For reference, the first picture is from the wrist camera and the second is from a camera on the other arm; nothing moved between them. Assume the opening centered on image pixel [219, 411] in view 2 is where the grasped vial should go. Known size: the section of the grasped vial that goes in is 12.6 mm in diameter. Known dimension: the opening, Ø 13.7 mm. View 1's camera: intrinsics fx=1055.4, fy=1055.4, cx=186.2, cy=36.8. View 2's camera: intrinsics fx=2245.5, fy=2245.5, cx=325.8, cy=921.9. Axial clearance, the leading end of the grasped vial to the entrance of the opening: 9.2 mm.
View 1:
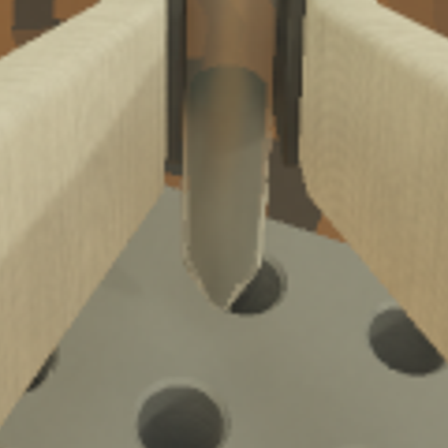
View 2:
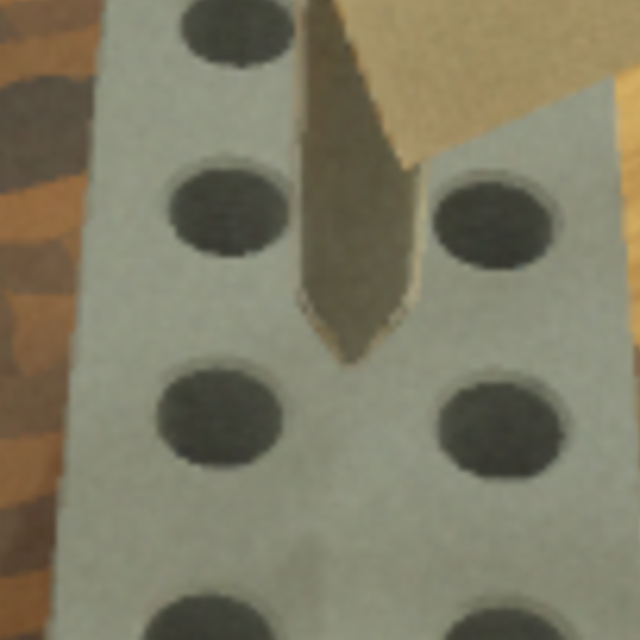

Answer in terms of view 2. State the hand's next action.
Swing the grasped vial's back end 3° away from the viewer, pivoting on its tip. Shift the grasped vial 13.3 mm to the left. Then slide it straight in.
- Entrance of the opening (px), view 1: [243, 279]
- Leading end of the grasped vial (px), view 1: [219, 303]
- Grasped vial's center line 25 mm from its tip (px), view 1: [224, 191]
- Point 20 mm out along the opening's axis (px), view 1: [253, 202]
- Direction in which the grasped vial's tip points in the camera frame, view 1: [-0.01, 0.81, 0.58]
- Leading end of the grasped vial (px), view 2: [350, 358]
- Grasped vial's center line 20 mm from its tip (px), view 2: [357, 219]
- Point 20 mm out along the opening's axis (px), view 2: [222, 273]
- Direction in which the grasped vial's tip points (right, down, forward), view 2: [-0.02, 0.43, 0.90]
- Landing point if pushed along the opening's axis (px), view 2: [345, 418]
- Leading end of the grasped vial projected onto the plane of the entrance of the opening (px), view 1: [216, 337]
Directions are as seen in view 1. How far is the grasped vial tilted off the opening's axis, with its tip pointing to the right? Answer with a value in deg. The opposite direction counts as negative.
3
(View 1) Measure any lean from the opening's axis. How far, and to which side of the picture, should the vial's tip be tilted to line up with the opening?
3° to the left
